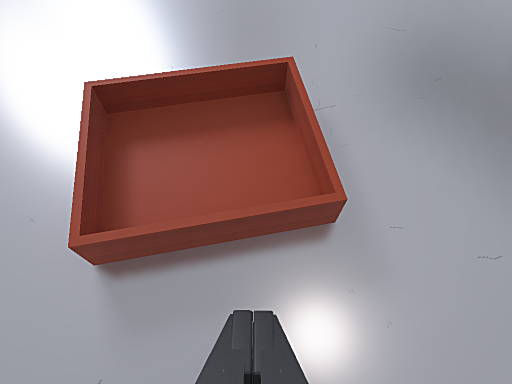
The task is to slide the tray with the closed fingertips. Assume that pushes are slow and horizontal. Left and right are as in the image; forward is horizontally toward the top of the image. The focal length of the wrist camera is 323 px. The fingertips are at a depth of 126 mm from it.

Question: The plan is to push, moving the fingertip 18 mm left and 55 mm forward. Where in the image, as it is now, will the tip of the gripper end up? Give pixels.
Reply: [215, 200]

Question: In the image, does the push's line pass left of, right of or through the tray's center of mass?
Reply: Through it

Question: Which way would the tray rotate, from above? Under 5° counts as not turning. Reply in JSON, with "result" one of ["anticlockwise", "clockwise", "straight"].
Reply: {"result": "straight"}

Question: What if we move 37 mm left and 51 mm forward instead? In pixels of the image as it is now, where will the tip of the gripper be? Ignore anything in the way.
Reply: [173, 208]

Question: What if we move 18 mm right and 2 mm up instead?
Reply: [298, 324]
